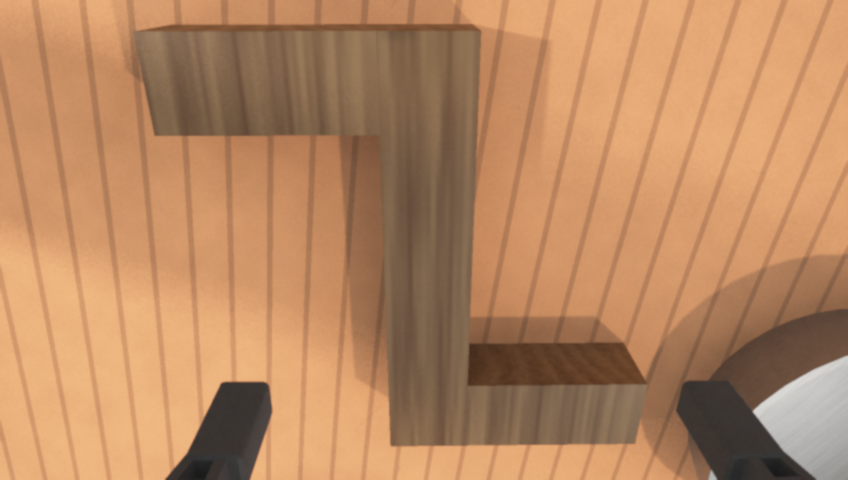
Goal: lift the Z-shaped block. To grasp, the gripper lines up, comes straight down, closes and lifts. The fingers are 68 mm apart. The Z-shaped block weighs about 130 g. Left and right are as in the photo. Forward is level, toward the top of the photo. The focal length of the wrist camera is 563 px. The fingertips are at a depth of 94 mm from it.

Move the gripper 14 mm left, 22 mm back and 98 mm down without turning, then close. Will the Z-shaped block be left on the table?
No
